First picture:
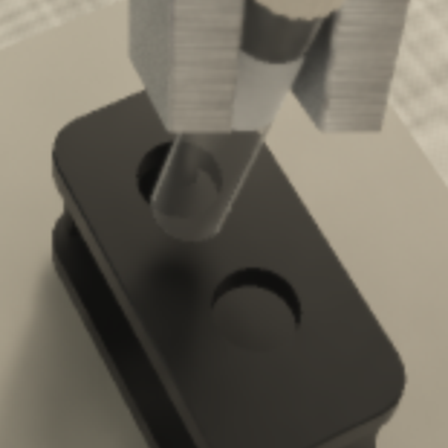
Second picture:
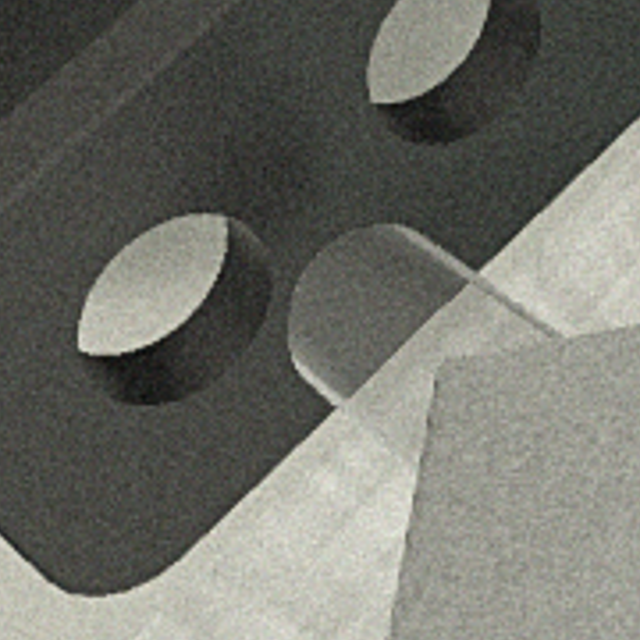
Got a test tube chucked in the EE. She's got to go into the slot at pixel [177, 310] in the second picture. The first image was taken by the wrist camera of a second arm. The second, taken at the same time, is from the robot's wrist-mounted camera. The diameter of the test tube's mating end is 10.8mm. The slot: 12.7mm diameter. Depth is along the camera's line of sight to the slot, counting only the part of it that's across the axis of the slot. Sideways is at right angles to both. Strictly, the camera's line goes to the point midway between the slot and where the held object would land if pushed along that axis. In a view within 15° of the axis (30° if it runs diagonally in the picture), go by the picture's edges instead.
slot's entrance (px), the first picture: (179, 178)
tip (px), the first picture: (186, 210)
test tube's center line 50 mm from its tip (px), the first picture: (275, 13)
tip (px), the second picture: (361, 305)
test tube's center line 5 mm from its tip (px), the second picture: (401, 336)
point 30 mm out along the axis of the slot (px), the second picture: (431, 595)
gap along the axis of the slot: 0.7 cm
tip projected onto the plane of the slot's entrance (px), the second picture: (307, 250)
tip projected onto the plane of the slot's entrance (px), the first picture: (183, 233)
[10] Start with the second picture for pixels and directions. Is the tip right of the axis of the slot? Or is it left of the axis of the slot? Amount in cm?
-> right, 0.8 cm
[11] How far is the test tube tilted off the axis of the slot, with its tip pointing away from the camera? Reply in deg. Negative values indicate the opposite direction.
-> 8
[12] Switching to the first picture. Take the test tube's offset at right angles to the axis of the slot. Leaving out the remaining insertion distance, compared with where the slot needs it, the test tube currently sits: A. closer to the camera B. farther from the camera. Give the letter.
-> A
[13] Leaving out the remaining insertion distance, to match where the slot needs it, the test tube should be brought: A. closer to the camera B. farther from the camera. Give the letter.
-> B
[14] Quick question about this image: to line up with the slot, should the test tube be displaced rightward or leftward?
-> It should be displaced leftward.
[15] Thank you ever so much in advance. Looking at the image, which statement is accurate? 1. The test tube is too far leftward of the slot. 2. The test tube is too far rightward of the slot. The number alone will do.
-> 2
